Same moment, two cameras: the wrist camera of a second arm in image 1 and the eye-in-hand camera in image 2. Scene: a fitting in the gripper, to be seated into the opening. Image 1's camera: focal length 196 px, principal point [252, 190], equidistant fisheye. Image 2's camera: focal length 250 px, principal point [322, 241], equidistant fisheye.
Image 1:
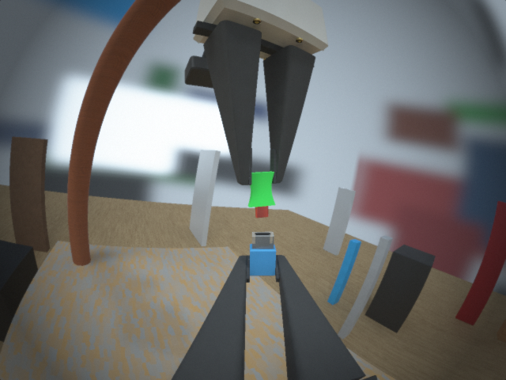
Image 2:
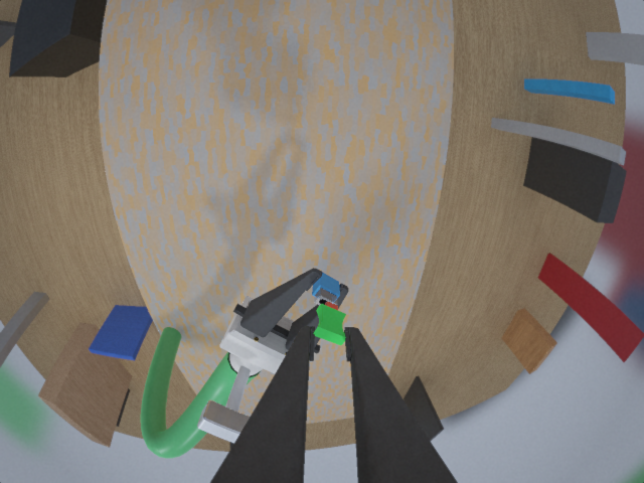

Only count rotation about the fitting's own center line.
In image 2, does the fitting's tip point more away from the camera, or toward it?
away
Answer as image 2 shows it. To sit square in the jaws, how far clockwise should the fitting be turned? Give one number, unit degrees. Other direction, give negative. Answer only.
-24
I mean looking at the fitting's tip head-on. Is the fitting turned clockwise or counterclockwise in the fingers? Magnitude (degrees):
counterclockwise, 24°
